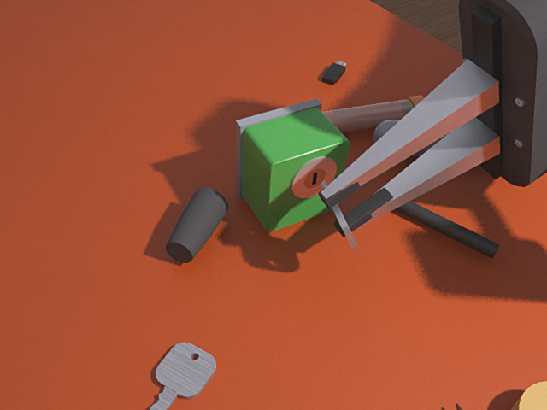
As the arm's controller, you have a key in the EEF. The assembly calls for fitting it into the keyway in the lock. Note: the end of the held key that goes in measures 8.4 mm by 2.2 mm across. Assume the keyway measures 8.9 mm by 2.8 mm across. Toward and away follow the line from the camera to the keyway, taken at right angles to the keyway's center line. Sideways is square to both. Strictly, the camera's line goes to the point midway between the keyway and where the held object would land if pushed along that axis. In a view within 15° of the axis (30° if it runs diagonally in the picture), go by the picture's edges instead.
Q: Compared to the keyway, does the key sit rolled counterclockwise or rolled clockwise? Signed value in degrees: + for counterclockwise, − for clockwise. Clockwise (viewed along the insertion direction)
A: 25

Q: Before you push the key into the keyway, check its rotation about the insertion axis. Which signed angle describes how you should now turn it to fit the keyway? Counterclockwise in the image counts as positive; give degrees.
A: -25°

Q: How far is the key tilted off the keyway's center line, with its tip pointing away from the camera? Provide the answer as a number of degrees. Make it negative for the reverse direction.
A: 8

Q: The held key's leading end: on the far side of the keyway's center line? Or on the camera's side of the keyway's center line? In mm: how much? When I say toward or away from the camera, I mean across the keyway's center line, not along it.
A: Camera's side, 3.4 mm

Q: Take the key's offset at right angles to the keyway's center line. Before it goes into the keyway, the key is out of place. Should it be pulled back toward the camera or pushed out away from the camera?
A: Pushed out

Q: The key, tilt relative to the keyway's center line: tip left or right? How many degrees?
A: Right, 10°

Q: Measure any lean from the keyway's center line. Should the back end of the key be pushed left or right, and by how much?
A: Right, 10°
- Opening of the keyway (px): (314, 178)
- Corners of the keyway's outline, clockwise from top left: (313, 173), (317, 172), (315, 183), (311, 184)
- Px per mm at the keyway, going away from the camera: 1.0
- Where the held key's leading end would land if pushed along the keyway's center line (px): (315, 173)
